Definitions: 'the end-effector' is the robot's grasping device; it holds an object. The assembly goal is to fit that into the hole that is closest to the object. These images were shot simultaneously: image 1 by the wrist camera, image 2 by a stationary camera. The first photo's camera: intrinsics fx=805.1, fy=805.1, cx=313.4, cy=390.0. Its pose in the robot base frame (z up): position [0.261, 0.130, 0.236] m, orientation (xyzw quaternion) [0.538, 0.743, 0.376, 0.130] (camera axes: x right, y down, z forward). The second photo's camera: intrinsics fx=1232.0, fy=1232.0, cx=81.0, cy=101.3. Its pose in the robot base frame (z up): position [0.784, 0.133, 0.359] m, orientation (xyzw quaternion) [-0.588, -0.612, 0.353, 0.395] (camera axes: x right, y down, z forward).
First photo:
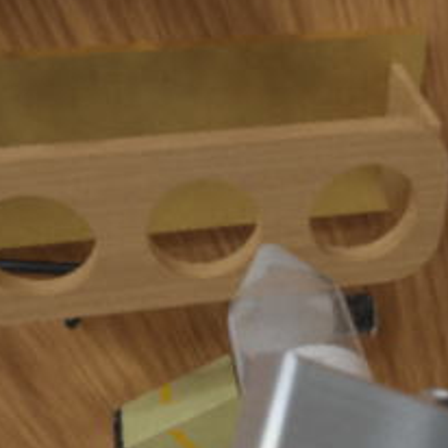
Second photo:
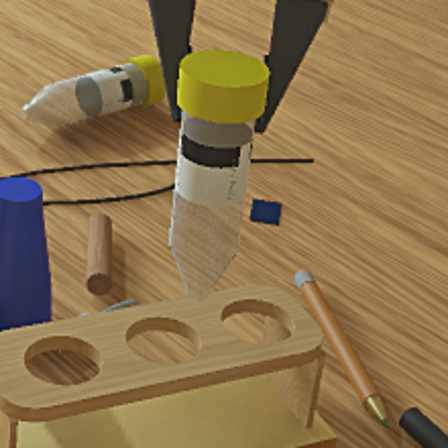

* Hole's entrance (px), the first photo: [205, 231]
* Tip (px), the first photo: [270, 255]
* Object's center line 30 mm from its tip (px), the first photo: [291, 330]
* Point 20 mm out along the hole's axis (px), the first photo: [214, 275]
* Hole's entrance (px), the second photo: [163, 339]
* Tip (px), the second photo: [197, 296]
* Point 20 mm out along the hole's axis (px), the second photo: [168, 299]
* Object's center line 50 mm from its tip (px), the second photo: [210, 191]
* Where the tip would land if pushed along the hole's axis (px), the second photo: [193, 330]
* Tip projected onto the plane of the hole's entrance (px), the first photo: [259, 218]
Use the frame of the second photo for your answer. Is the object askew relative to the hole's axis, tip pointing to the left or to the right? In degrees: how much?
Right, 1°
